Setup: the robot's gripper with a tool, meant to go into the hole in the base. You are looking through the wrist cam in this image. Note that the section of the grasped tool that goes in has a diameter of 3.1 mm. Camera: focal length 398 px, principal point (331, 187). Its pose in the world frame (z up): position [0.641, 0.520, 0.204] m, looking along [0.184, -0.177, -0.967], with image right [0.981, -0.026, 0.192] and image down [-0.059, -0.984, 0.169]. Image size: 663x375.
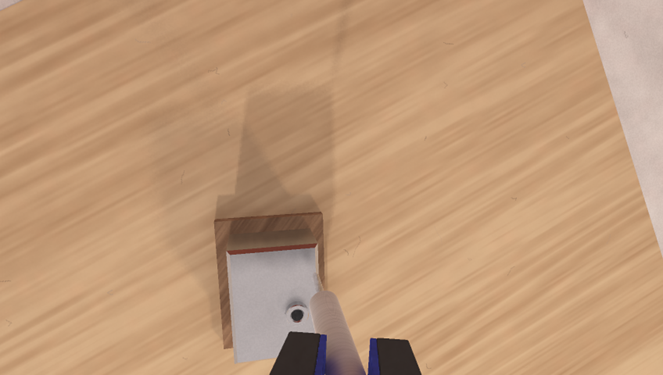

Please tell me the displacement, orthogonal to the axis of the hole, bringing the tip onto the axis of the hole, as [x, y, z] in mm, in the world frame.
[-8.0, -21.5, 0.0]
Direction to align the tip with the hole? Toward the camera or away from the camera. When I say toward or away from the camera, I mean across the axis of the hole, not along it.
Away
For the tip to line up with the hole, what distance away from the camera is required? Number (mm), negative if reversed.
19.0
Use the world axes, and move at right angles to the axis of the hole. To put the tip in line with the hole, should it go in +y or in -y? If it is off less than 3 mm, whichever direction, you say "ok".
-y
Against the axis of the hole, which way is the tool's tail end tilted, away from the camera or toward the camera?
Away
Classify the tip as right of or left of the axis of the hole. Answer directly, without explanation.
Right
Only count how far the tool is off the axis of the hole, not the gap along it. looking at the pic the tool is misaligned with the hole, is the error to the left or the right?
to the right
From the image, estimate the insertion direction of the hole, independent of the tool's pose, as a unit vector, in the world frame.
[0.00, 0.00, -1.00]
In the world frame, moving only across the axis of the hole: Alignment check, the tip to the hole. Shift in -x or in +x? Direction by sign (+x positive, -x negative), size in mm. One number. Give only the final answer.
-8.0
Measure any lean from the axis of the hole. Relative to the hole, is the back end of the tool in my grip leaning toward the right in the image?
No
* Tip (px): (314, 271)
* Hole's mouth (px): (297, 315)
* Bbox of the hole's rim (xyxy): [291, 310, 303, 321]
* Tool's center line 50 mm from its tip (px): (335, 343)
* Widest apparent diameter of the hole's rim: 13 px
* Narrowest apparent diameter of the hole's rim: 11 px
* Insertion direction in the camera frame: [-0.19, -0.17, 0.97]
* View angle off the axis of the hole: 28.3 degrees
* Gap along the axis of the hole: 3.1 mm
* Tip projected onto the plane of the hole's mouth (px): (313, 269)
